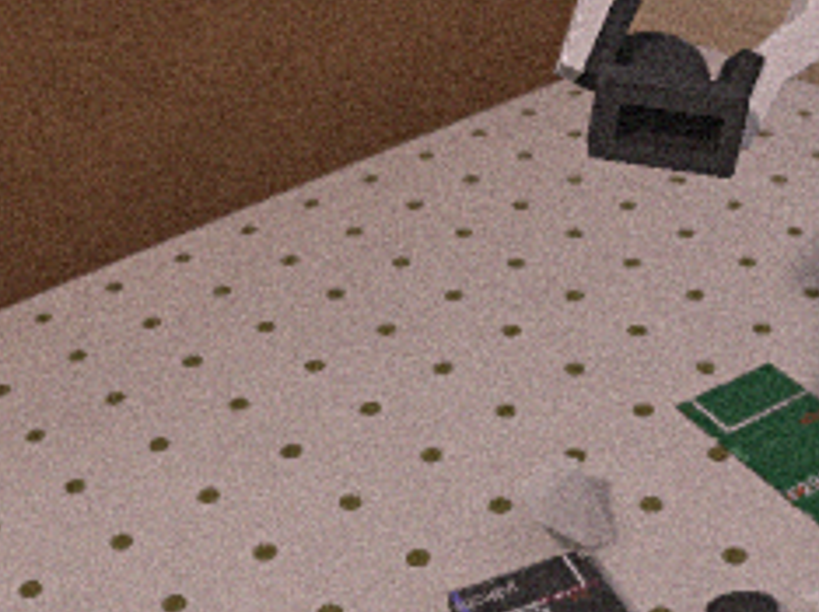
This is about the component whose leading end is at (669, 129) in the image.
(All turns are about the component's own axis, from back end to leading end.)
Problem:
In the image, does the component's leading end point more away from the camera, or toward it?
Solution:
toward
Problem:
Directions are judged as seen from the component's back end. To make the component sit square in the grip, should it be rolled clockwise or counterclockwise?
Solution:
counterclockwise
